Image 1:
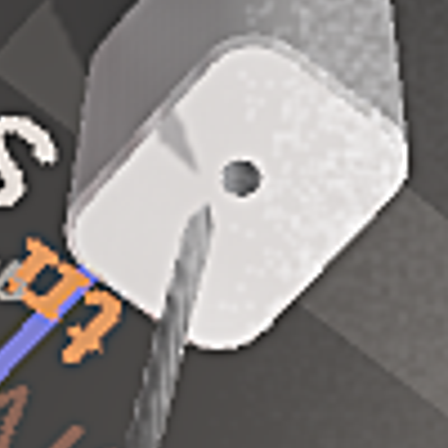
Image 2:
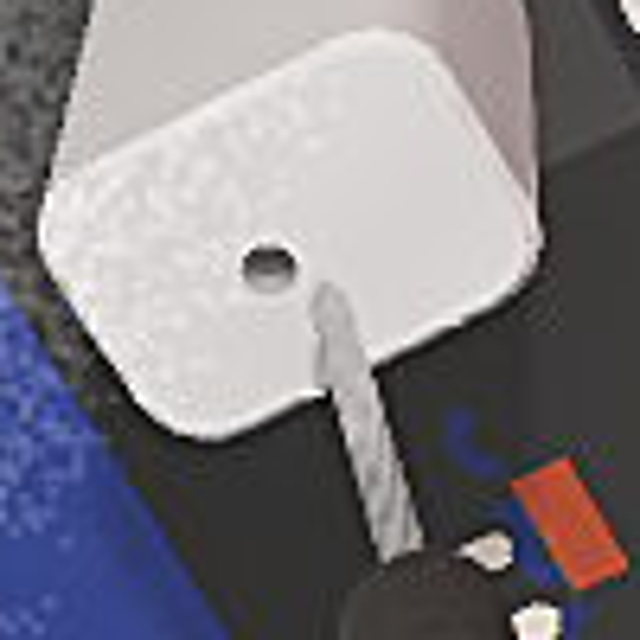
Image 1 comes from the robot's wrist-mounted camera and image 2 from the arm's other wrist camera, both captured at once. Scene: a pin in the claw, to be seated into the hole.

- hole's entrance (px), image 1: (241, 178)
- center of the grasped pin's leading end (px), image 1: (206, 203)
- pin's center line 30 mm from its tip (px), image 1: (145, 430)
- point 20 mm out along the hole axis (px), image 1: (238, 298)
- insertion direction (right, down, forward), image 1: [0.06, -0.43, 0.90]
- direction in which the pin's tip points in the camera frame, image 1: [0.19, -0.51, 0.84]
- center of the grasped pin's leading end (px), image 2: (321, 280)
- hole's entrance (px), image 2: (269, 270)
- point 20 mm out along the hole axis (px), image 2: (251, 436)
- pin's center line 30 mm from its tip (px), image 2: (391, 514)
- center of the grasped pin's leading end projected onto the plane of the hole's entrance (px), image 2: (322, 266)
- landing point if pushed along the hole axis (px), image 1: (206, 192)
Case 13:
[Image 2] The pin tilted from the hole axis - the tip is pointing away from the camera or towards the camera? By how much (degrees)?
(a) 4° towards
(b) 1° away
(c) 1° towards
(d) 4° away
d
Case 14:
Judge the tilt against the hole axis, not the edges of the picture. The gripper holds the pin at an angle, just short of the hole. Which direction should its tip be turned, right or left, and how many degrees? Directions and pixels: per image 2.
Right, 9 degrees
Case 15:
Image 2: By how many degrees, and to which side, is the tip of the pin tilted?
9° to the left
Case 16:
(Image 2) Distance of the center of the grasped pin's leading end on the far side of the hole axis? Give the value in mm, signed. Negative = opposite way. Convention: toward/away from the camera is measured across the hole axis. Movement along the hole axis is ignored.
-0.5
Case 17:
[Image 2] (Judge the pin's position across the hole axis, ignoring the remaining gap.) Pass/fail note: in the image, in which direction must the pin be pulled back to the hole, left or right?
Left
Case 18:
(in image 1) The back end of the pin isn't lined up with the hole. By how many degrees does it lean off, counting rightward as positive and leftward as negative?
-7°
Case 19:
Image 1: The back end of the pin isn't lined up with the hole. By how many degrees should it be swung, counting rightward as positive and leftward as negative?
+7°
